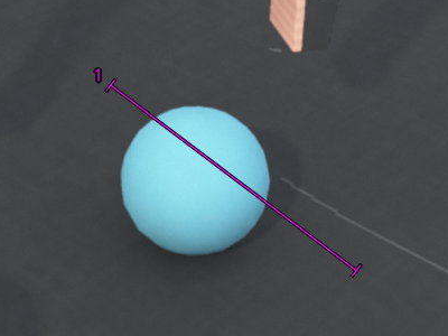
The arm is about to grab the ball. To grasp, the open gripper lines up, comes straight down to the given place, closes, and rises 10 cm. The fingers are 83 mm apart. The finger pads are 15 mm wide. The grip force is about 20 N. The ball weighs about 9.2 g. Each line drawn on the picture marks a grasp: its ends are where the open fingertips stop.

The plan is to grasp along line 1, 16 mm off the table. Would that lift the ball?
Yes.
